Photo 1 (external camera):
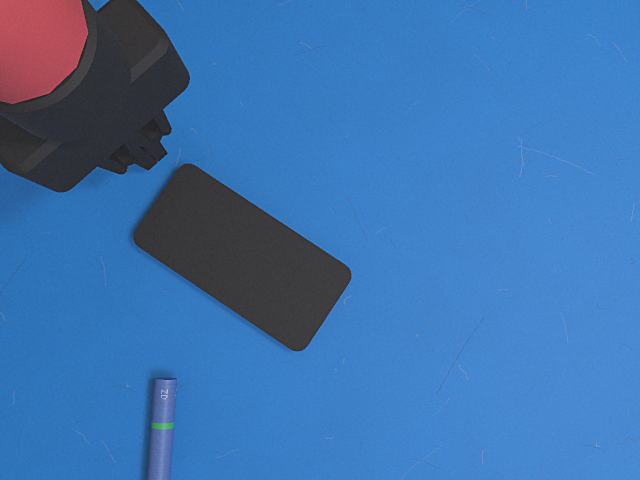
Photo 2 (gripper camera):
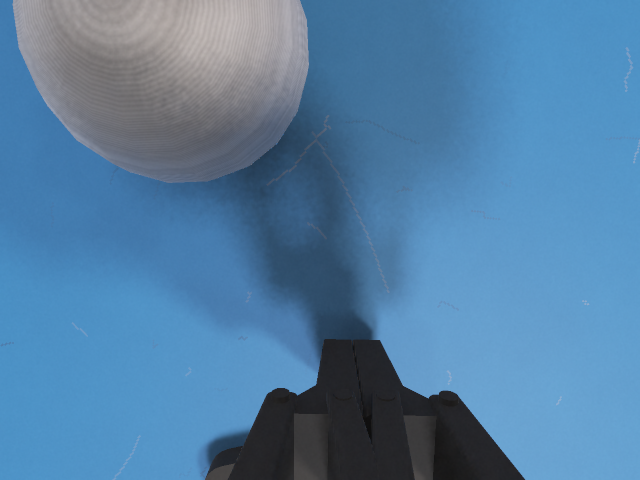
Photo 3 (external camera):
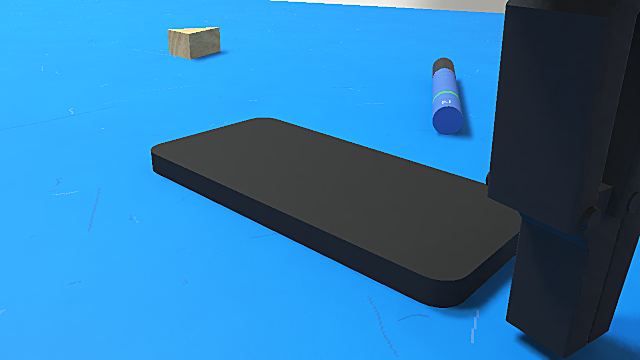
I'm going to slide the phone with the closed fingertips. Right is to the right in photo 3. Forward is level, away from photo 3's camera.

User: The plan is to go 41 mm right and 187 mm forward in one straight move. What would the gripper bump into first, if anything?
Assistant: The phone
